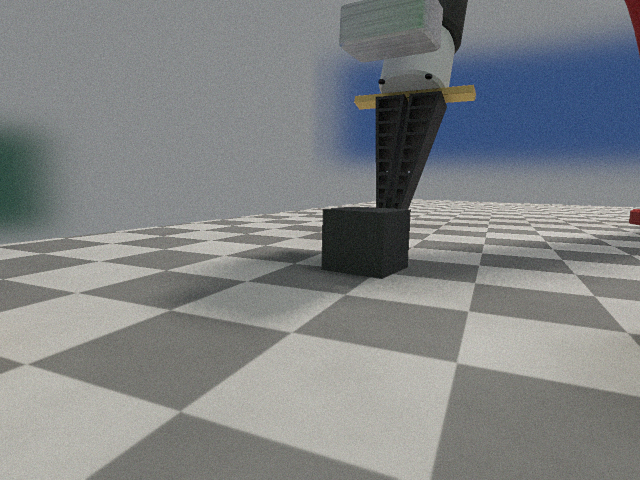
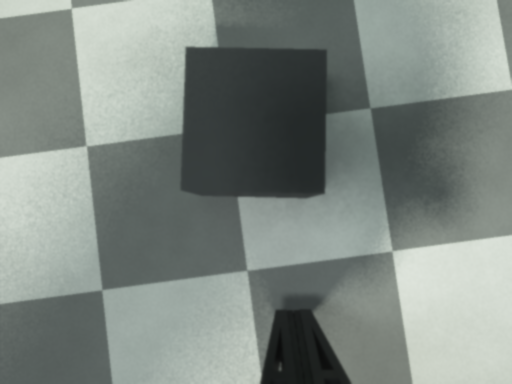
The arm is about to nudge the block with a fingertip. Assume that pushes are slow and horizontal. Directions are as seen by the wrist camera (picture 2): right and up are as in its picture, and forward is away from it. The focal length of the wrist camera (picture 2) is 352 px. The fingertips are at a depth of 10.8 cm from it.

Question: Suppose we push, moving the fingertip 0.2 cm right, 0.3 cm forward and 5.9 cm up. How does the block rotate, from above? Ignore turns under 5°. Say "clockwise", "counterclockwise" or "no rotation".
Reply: counterclockwise

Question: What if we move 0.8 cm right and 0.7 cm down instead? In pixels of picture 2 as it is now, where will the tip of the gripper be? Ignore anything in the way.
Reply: [318, 347]
